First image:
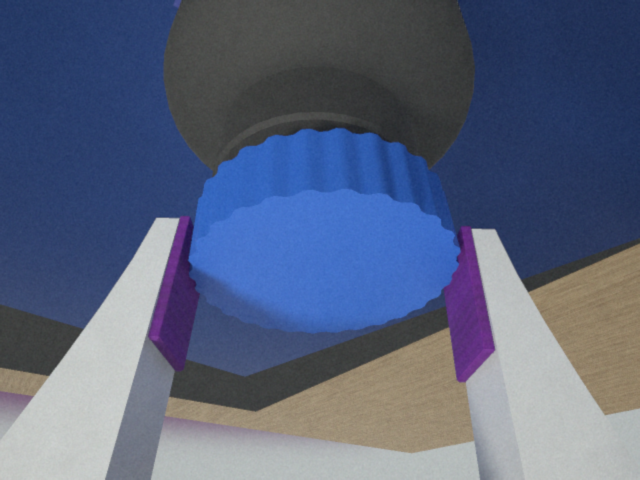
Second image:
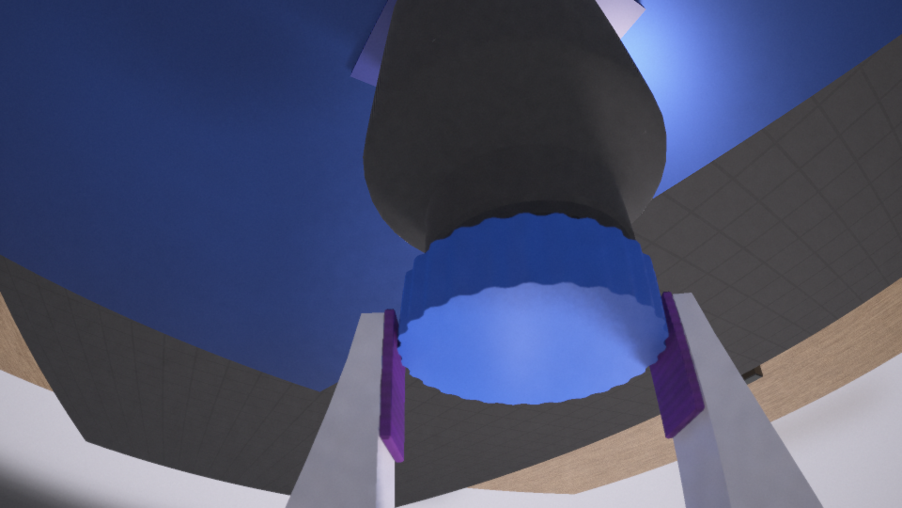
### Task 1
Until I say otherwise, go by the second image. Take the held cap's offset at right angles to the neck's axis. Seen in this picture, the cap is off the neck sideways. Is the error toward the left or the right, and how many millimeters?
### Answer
Toward the left, 1 mm
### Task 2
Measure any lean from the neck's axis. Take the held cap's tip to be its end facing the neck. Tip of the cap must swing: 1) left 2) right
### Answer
1
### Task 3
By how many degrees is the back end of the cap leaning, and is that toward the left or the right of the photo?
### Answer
3°, toward the left.
